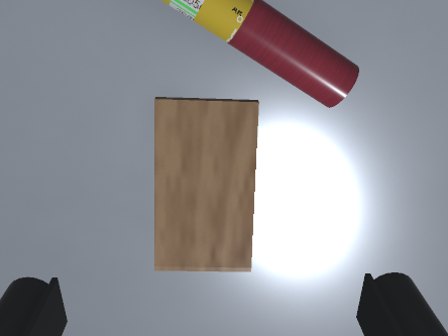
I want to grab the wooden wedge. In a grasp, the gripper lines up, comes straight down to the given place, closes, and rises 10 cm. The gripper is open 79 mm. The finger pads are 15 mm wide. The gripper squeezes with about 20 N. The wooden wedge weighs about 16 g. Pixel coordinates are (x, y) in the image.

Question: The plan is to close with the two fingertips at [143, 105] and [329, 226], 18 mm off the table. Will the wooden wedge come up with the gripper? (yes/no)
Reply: no
